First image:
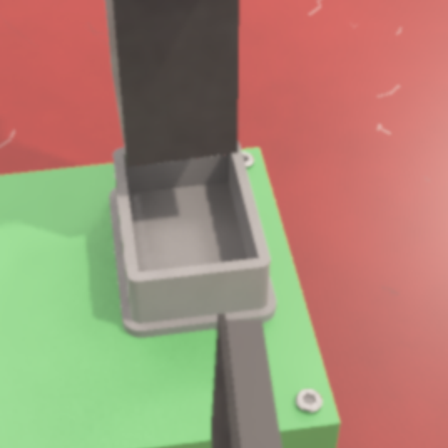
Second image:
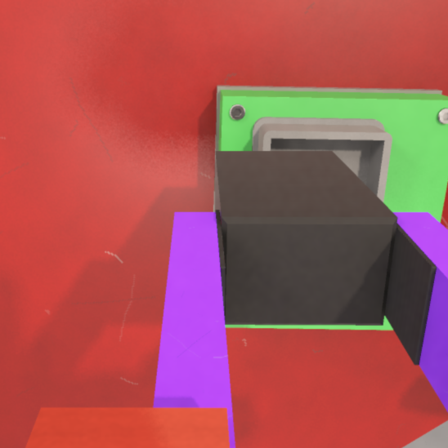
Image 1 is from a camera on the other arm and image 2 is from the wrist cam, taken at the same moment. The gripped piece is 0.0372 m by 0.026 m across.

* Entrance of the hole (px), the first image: [186, 203]
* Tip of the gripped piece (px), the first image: [171, 112]
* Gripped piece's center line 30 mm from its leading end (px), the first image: [166, 12]
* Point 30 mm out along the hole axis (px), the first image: [184, 107]
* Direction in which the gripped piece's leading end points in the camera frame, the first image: [0.04, 0.78, 0.63]
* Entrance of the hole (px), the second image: [324, 178]
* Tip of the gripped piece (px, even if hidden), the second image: [271, 189]
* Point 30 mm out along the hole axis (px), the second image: [344, 203]
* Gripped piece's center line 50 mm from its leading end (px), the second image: [293, 245]
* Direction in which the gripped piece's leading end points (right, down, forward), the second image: [0.01, -0.37, 0.93]
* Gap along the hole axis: 11.9 mm
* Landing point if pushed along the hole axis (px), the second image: [267, 180]
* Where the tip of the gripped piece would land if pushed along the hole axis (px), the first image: [172, 148]

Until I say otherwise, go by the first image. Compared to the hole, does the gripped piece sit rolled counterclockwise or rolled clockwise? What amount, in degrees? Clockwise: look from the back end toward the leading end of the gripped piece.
Counterclockwise, 1.0 deg

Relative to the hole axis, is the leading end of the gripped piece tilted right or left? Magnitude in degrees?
Right, 0.5 deg

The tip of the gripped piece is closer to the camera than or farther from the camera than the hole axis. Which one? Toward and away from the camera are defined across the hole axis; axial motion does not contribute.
Farther

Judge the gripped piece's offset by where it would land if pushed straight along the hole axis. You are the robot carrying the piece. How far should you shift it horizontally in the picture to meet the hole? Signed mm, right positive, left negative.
+3.2 mm

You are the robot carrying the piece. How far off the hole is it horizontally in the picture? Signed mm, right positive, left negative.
-3.2 mm

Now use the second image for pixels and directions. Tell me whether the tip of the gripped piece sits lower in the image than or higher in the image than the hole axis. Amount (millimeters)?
Lower, 0.6 mm
